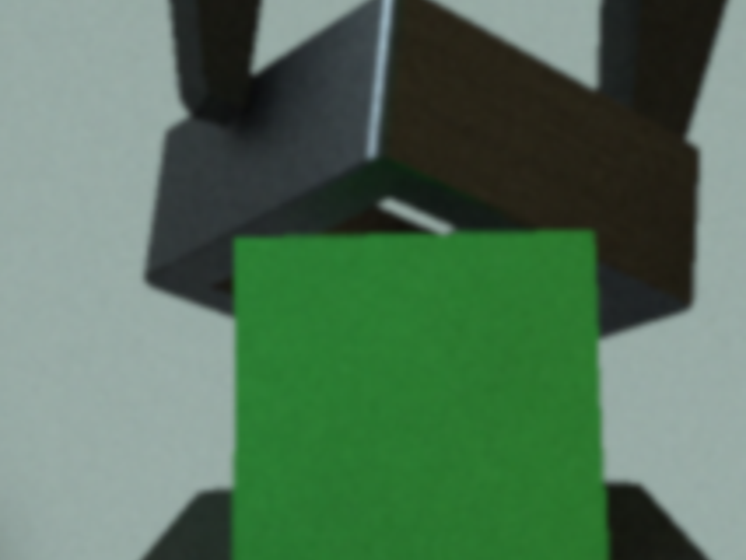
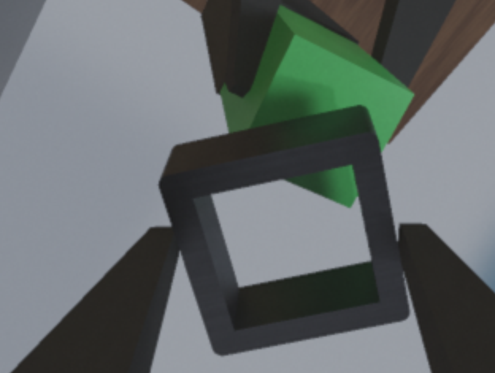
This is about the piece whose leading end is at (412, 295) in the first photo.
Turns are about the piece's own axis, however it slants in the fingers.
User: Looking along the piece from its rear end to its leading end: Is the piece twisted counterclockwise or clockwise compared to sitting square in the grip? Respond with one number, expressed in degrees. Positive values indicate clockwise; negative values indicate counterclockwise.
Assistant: -12
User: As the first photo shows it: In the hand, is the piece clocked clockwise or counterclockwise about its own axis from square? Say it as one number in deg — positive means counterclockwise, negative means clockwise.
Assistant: -12
